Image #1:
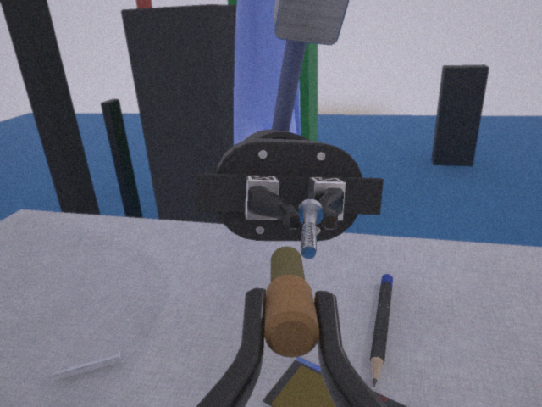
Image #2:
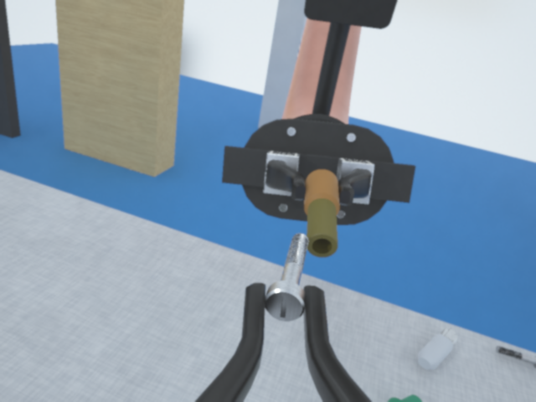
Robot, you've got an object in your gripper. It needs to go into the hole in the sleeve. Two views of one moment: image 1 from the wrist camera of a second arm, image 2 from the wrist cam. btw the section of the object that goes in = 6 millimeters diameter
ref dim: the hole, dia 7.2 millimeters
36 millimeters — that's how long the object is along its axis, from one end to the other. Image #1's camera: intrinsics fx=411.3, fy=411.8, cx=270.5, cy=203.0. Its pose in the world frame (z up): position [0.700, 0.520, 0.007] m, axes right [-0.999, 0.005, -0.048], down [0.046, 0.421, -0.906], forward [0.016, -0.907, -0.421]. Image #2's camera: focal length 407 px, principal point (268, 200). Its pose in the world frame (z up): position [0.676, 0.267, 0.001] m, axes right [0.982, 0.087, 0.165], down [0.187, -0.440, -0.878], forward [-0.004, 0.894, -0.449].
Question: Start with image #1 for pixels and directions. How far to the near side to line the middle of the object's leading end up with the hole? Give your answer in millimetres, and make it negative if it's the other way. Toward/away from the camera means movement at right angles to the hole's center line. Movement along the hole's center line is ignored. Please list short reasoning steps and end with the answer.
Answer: Image #1: tip at (308, 252), hole at (286, 260)
Image #2: tip at (300, 240), hole at (322, 246)
Let g be the gap along the axis, d the offset away from image #1's camera, and s the offset to the right in image #1
s ≈ 8.5 mm
In image #1 it looks 2.2 mm out along the axis: 0.44 g - 0.9 d + 0.06 s = 2.2
In image #2 it looks -2.1 mm out along the axis: 0.63 g + 0.73 d - 0.25 s = -2.1
Solving: g = 1.4 mm, d = -1.2 mm
=> -1.2
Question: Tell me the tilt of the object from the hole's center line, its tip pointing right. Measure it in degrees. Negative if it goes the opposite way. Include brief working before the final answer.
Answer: Tip at (308, 252)
30 mm back along its center line: (310, 216)
If it were straight, that would be at (302, 223)
The difference has a component of 8.3 px right
At about 2.31 px/mm, that's 8.3 / 2.31 = 3.6 mm
Its tail end leans asin(3.6 / 30) = 7° that way, so its tip points left
=> -7
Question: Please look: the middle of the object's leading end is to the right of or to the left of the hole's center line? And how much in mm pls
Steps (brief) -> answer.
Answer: Tip at (308, 252), hole at (286, 260)
Gap along the axis ≈ 1.4 mm
Pushed straight in, it lands at (308, 254)
Its miss has a component of 23.2 px right
Scale that way ≈ 2.75 px/mm
Offset = 23.2 / 2.75 = 8.4 mm
=> 8.4 mm right
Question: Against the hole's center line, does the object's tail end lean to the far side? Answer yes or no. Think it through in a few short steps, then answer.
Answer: Tip at (308, 252)
30 mm back along its center line: (310, 216)
If it were straight, that would be at (302, 223)
The difference has a component of 6.5 px to the near side
At about 2.16 px/mm, that's 6.5 / 2.16 = 3.0 mm
Its tail end leans asin(3.0 / 30) = 6° that way, so its tip points to the far side
=> No
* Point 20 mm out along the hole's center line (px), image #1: (284, 238)
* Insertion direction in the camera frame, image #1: [0.00, 0.31, -0.95]
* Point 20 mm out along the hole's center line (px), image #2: (322, 286)
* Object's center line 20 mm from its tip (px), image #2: (292, 272)
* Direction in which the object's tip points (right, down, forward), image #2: [0.20, -0.43, 0.88]
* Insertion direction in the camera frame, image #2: [0.11, -0.54, 0.83]
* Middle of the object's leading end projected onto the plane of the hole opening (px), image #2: (300, 237)
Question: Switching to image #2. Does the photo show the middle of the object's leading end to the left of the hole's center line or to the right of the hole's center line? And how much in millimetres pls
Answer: 7.8 mm left
